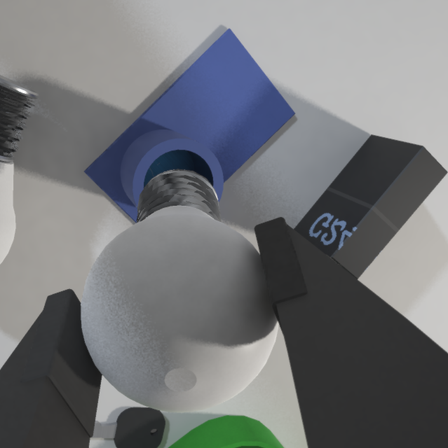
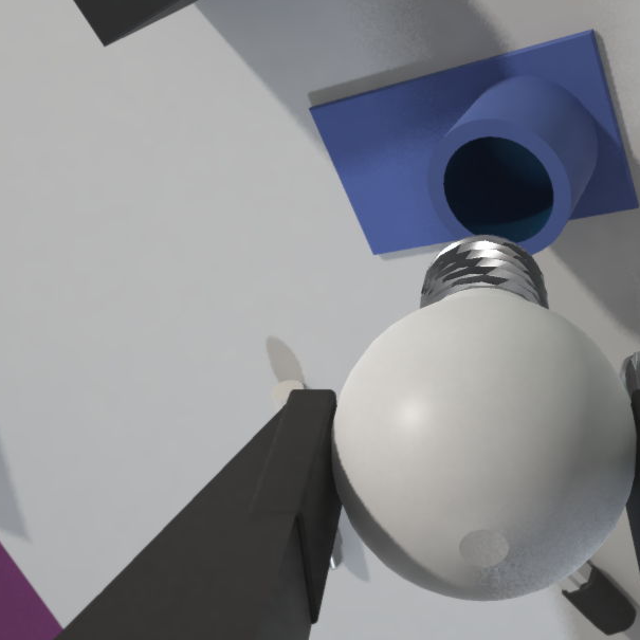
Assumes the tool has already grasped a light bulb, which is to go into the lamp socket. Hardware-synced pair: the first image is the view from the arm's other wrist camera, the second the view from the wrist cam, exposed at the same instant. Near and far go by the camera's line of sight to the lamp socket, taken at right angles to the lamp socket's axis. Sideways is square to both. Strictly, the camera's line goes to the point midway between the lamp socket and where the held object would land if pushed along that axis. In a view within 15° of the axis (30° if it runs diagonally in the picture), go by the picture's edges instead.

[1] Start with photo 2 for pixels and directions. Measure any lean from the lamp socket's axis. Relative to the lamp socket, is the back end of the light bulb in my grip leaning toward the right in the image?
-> Yes
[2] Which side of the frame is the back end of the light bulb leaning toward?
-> Right
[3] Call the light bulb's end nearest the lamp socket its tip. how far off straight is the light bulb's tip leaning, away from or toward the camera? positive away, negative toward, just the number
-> +15.0°
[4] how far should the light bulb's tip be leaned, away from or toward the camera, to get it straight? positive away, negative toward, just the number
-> -15.0°
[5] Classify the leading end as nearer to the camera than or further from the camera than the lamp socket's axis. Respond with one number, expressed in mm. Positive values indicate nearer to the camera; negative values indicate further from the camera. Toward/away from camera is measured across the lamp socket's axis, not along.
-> -0.4
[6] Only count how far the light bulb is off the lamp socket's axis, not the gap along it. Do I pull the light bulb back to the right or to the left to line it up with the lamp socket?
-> left
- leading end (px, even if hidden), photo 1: (178, 205)
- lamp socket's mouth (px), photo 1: (178, 185)
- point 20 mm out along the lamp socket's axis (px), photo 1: (193, 197)
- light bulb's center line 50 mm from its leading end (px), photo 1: (179, 298)
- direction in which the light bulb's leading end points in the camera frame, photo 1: [0.00, -0.53, 0.85]
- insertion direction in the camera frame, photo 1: [-0.25, -0.31, 0.92]
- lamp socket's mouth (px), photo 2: (497, 192)
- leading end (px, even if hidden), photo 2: (483, 290)
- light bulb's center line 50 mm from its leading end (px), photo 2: (483, 427)
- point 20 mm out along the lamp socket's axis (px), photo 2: (470, 232)
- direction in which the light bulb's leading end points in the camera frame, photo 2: [0.00, -0.53, 0.85]
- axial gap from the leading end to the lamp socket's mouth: 34.3 mm
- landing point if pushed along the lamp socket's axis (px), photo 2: (529, 215)
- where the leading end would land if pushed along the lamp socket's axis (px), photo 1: (155, 183)
